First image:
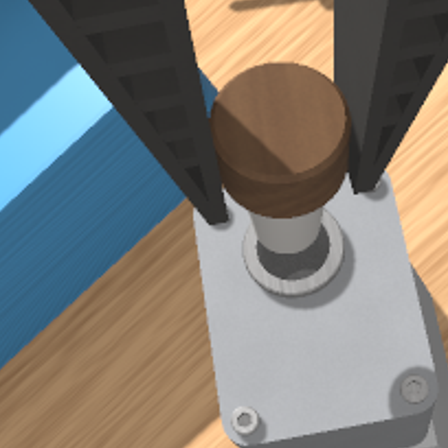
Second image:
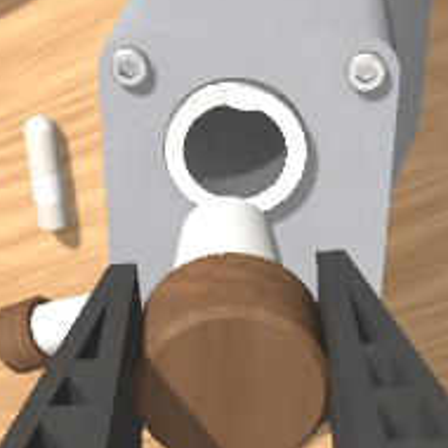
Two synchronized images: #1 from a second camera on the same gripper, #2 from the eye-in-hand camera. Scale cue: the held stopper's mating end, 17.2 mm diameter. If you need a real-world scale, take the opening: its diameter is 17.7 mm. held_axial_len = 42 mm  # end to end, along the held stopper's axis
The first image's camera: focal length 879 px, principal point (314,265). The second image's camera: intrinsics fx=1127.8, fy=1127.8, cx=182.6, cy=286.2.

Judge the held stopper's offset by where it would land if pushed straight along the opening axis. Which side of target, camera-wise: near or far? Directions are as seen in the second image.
Far.
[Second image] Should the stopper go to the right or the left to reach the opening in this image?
The left
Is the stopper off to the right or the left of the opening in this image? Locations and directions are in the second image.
The right
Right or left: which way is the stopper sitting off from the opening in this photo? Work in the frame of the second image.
right
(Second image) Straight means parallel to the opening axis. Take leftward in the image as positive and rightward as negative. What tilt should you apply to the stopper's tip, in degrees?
-5°
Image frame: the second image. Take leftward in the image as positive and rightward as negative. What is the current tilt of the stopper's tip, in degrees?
5°
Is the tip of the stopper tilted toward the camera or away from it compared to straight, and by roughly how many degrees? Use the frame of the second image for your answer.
Away from the camera, 2°
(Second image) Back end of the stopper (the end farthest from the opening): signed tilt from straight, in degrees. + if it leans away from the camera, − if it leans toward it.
-2°
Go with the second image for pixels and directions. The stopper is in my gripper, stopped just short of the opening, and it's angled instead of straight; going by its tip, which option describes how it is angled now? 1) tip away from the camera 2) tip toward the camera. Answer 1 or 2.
1
